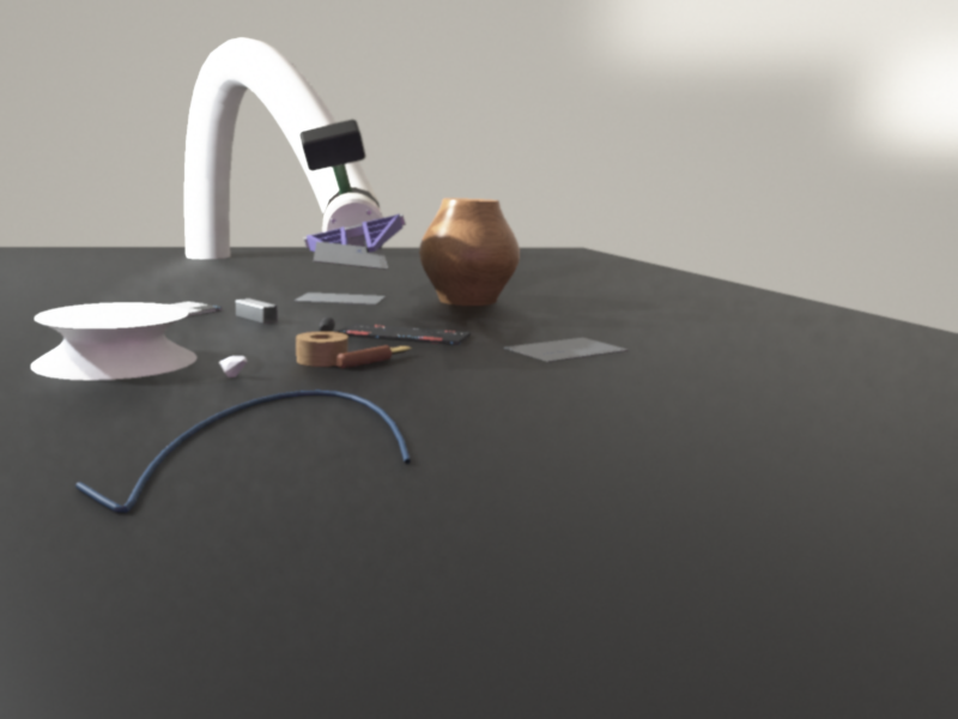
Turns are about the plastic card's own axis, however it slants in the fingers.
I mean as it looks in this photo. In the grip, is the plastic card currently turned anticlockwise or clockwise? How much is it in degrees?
Clockwise, 20°

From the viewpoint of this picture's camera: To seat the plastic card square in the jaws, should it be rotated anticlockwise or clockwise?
Anticlockwise
